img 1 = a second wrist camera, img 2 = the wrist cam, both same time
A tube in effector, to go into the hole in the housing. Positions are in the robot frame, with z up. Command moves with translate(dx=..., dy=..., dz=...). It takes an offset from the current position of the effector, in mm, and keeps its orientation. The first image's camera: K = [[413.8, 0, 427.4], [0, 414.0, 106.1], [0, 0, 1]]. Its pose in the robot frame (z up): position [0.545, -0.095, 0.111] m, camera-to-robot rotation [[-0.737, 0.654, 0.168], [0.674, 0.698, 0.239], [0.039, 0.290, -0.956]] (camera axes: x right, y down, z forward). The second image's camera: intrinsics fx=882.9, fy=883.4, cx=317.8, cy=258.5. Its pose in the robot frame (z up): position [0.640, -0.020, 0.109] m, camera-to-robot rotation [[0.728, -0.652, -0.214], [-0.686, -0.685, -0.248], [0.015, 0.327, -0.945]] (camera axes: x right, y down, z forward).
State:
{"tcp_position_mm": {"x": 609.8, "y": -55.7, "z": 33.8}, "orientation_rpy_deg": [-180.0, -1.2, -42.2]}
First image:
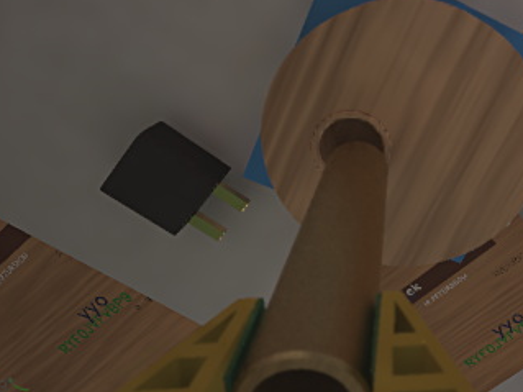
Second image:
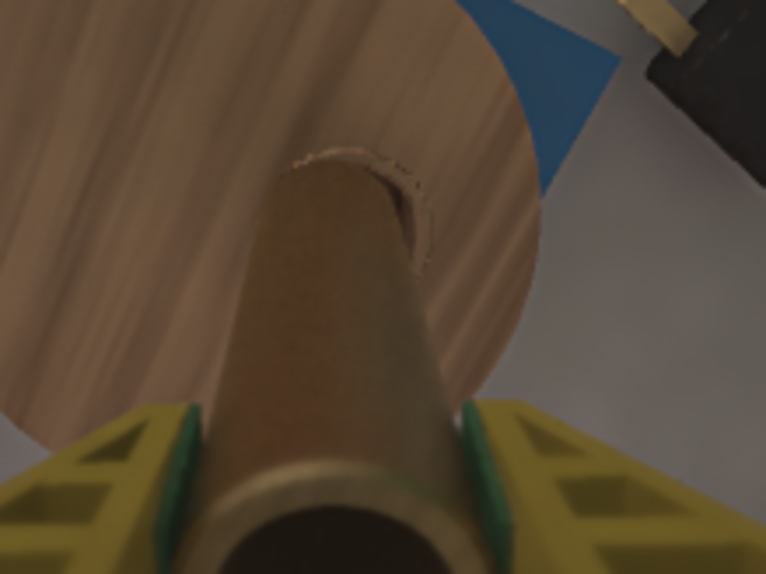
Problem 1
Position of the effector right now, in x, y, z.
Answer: {"x": 609.8, "y": -55.7, "z": 33.8}
